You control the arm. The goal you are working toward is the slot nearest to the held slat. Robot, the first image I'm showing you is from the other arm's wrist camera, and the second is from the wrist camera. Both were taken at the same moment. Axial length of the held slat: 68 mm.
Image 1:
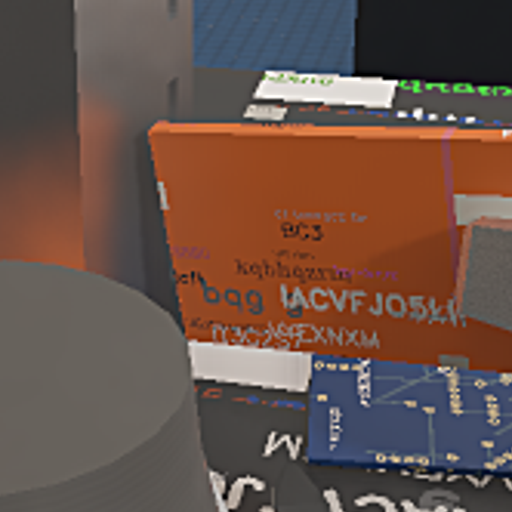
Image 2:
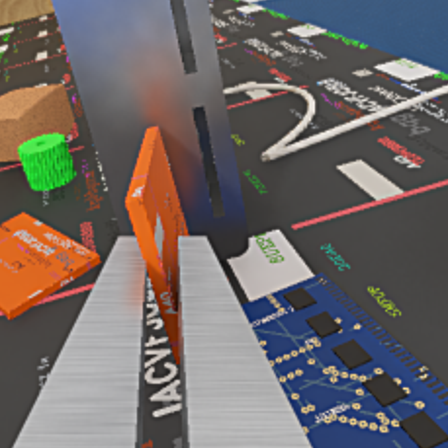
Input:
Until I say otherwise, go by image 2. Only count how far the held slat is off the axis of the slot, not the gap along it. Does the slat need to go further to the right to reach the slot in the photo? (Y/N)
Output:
Y
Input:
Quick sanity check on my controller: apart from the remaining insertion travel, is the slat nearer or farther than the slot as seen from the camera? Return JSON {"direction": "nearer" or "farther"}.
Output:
{"direction": "farther"}
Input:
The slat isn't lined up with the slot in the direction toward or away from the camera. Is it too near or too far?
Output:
Too far
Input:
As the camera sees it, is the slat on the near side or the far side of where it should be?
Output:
the far side
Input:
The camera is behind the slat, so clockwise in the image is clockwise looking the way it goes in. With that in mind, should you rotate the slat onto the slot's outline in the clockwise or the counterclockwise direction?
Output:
Rotate it in the clockwise direction.
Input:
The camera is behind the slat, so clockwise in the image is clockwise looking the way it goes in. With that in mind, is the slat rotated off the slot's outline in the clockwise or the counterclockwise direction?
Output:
It's rotated off in the counterclockwise direction.
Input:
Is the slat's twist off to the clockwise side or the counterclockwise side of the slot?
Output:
counterclockwise
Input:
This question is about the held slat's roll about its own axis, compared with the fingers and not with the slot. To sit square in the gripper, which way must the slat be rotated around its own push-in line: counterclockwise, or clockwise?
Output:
It must be rotated clockwise, by 15.3 degrees.
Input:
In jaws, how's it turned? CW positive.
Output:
-15.3°
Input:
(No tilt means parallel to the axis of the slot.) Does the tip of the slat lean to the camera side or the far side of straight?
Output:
It leans to the far side, by 8.2°.
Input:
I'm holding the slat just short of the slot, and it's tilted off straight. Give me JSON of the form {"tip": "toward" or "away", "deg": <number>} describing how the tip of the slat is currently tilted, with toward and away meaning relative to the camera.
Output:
{"tip": "away", "deg": 8.2}
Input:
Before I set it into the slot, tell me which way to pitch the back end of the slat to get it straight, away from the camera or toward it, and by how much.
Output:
Away from the camera by 8.2°
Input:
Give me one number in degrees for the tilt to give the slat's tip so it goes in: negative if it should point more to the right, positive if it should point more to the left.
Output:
+1.6°
